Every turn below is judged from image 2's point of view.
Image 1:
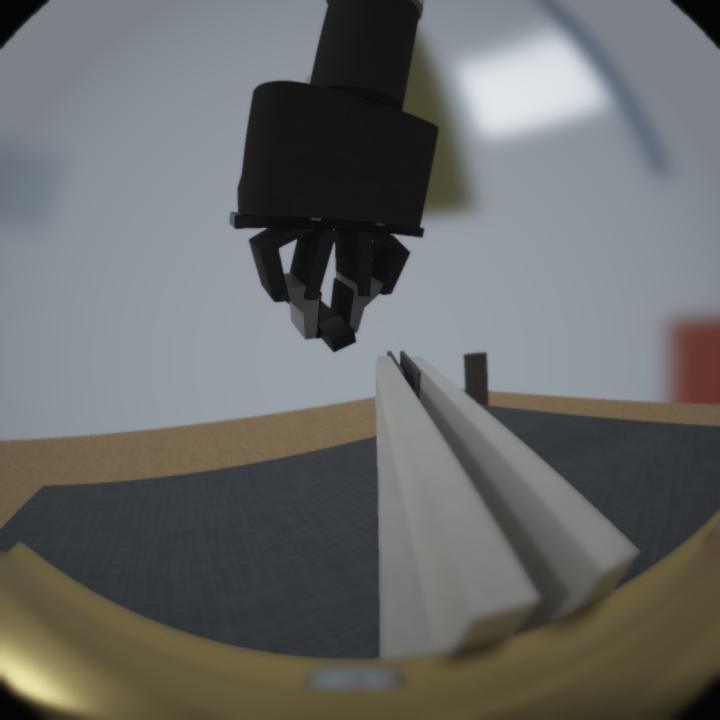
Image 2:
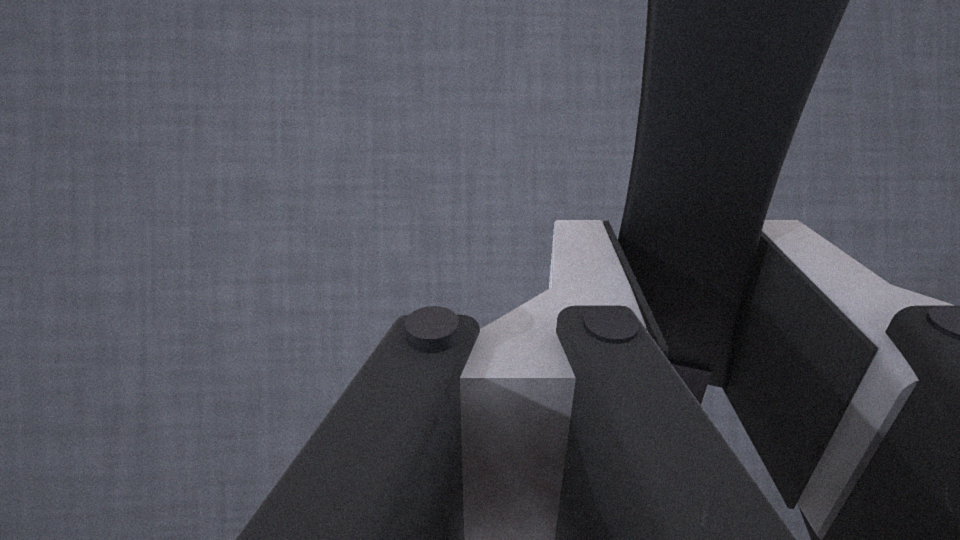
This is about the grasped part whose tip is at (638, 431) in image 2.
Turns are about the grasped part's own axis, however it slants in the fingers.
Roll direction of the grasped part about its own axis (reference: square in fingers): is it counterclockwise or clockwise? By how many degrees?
clockwise, 18°
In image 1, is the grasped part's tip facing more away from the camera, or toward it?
toward
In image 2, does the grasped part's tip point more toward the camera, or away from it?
away
